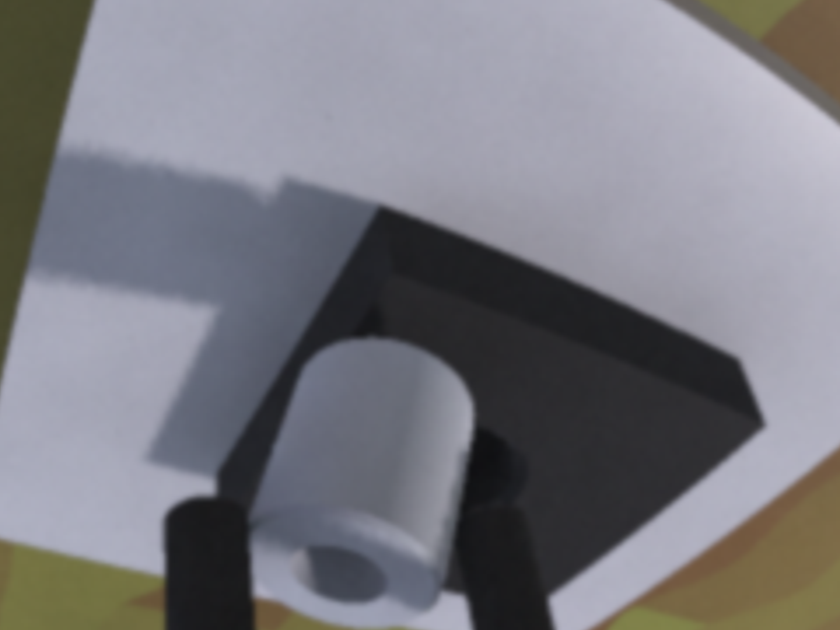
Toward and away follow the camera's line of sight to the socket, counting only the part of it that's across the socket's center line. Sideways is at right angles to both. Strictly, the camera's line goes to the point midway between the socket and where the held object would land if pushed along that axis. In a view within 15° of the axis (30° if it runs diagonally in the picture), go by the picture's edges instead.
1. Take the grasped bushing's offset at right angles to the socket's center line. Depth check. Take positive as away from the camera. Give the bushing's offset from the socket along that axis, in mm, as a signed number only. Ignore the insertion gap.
-35.4
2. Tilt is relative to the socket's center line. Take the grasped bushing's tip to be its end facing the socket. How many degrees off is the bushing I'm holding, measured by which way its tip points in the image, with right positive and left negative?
14°
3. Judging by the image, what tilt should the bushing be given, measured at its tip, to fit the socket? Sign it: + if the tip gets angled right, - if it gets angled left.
-14°
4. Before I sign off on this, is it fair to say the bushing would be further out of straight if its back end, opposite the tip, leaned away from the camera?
No
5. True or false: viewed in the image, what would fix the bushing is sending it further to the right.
True
